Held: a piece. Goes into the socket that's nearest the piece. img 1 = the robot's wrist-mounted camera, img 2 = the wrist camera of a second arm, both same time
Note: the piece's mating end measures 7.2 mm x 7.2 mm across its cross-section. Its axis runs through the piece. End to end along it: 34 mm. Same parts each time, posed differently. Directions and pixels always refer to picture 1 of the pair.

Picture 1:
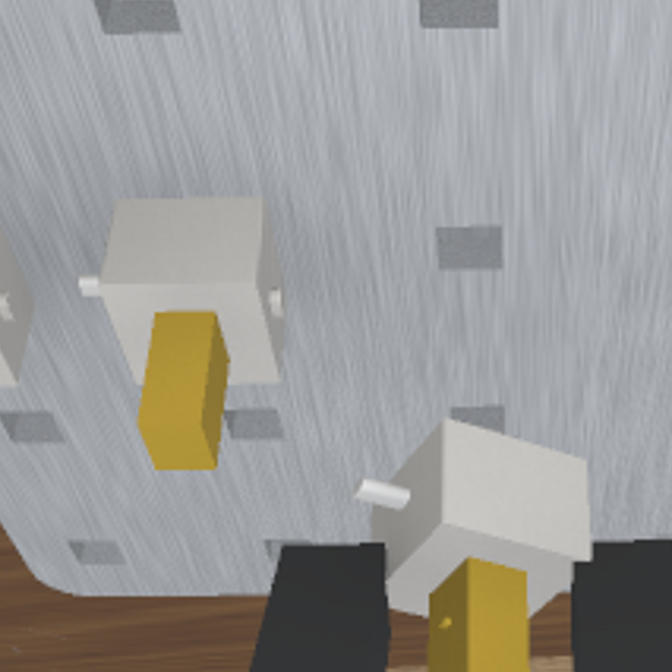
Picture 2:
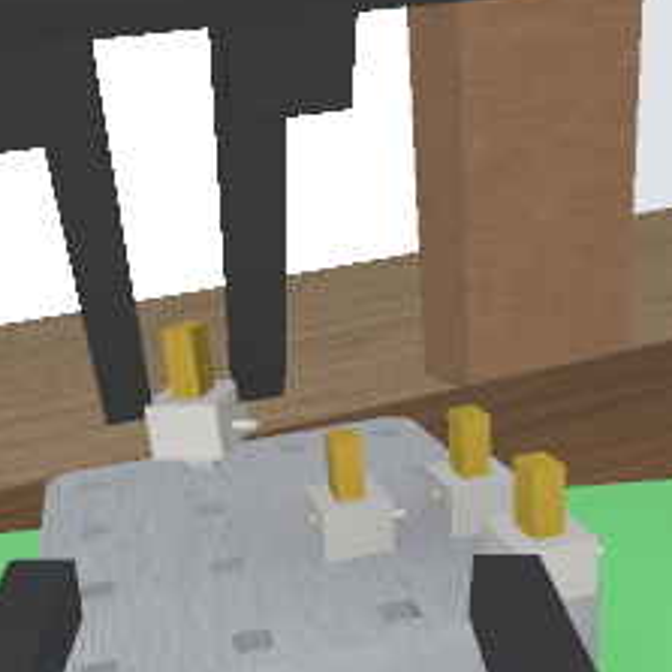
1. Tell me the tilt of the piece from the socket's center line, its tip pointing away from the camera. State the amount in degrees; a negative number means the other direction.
1
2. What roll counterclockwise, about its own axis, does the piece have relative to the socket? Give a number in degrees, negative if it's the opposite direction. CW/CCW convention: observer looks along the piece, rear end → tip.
-29
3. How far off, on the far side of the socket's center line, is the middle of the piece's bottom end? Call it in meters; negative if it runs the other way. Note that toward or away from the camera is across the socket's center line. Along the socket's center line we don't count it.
0.0045
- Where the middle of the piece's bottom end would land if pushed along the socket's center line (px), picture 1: x=477, y=272
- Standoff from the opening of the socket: 0.0261 m

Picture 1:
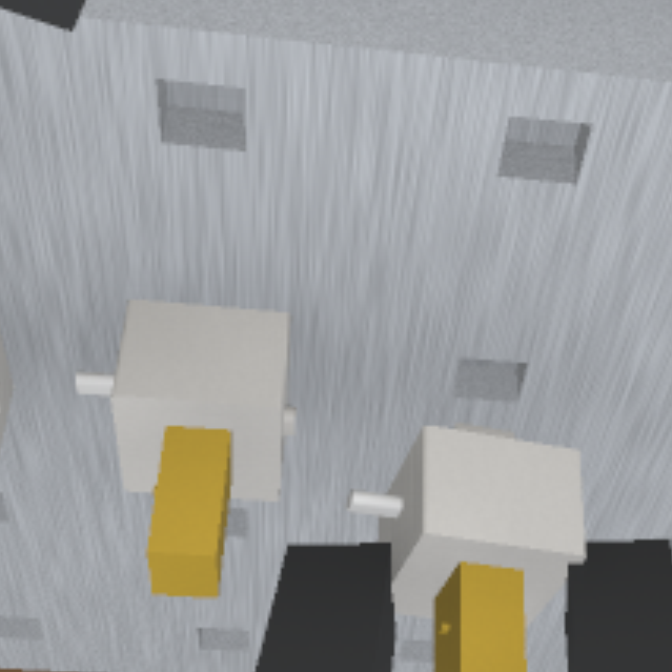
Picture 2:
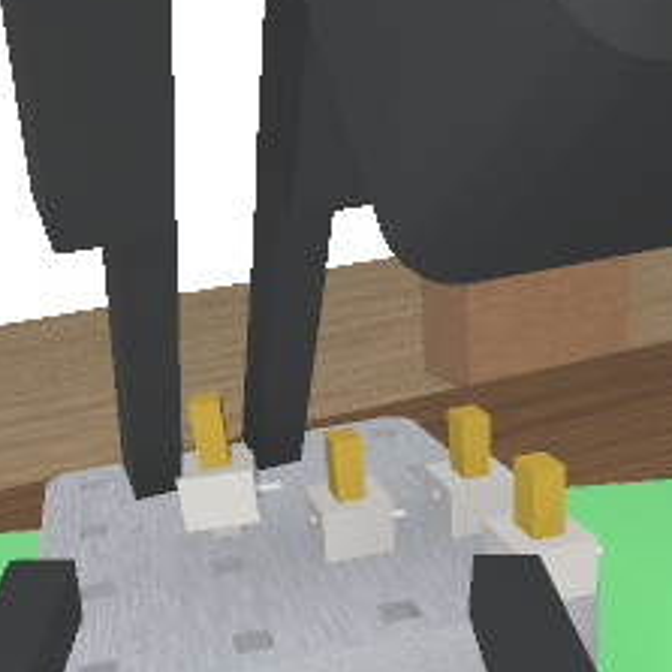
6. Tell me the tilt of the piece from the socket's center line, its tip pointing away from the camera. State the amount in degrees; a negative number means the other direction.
-2
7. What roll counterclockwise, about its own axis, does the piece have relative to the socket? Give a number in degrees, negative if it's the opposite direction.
-11
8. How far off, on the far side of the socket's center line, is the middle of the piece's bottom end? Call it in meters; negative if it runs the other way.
-0.0009
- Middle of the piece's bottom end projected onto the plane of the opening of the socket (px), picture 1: x=475, y=376
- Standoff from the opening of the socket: 0.0095 m

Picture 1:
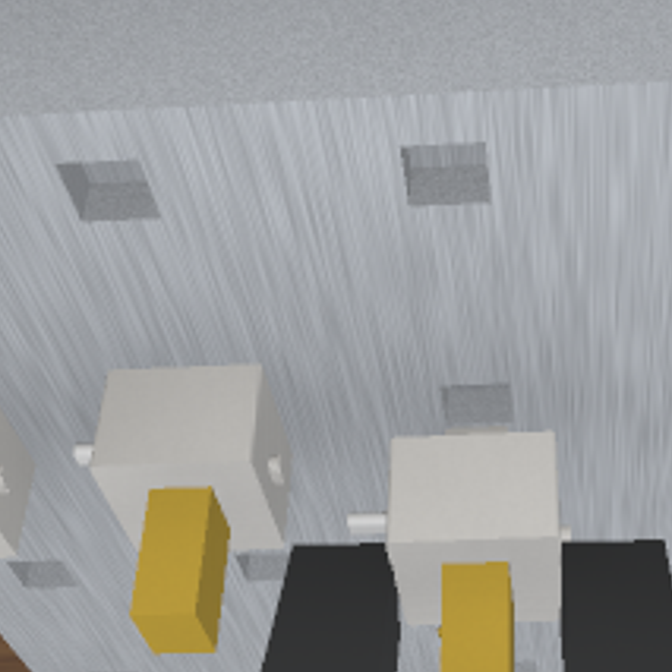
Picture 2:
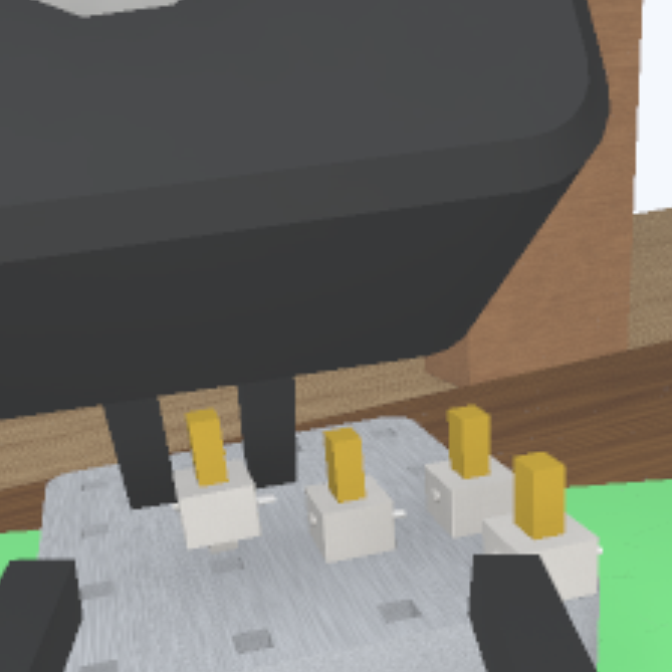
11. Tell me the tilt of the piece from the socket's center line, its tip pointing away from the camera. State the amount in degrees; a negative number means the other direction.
0
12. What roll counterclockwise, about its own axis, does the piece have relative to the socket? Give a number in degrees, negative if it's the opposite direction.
0
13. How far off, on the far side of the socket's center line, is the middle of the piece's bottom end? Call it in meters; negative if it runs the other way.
0.0000
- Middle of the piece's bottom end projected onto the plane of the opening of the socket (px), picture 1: x=479, y=404
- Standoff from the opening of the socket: 0.0055 m
